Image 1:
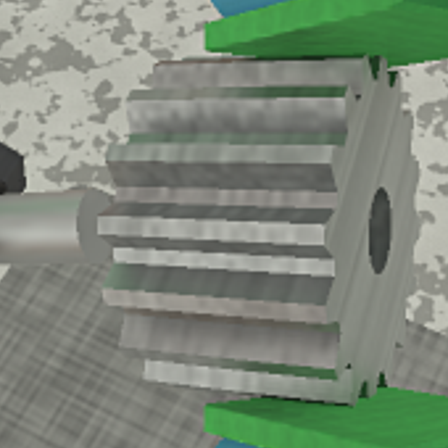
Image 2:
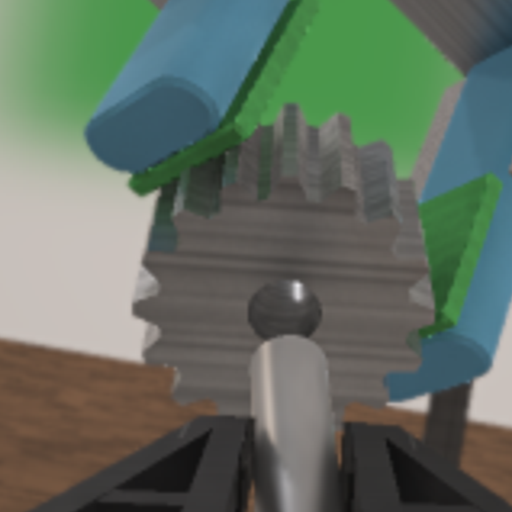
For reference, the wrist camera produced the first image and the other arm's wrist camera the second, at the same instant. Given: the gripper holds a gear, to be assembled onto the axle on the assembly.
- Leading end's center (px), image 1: x=182, y=222
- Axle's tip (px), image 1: x=96, y=225
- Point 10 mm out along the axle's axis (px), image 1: x=187, y=222
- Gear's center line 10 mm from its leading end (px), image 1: x=281, y=226
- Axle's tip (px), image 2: x=288, y=367
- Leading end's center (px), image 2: x=284, y=313
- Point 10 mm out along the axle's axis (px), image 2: x=284, y=309
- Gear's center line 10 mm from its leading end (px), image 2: x=285, y=266
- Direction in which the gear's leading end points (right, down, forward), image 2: [0.05, 0.37, -0.93]
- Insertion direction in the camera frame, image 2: [0.10, 0.42, -0.90]
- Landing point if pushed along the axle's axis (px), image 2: x=288, y=367
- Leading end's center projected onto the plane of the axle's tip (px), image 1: x=96, y=225
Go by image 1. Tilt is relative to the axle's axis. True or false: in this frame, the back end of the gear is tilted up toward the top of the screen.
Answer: False
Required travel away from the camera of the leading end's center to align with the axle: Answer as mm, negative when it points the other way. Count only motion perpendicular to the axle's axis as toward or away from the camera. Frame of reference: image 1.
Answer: 0.0
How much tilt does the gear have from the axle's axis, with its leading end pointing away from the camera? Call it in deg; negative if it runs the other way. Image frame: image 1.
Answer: 0
